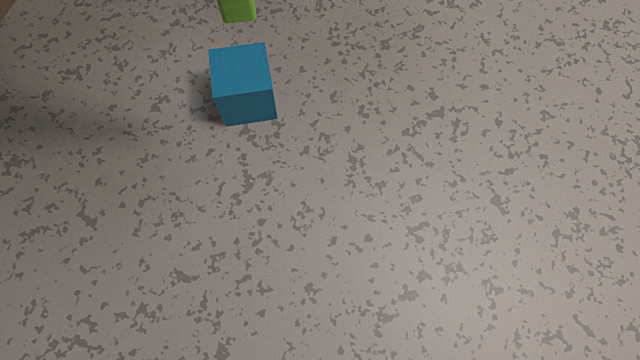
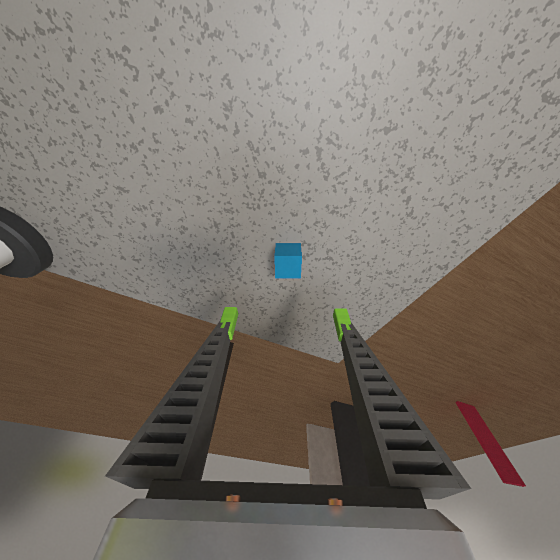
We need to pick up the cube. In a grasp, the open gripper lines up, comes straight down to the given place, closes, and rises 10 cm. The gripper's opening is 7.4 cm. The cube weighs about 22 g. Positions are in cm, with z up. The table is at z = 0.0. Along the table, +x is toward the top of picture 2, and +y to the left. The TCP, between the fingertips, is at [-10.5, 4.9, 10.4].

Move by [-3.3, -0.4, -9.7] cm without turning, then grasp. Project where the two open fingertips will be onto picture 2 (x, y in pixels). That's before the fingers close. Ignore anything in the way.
[258, 272] and [318, 273]

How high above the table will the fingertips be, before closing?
0.7 cm

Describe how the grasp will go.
The fingers miss it, and close on air.
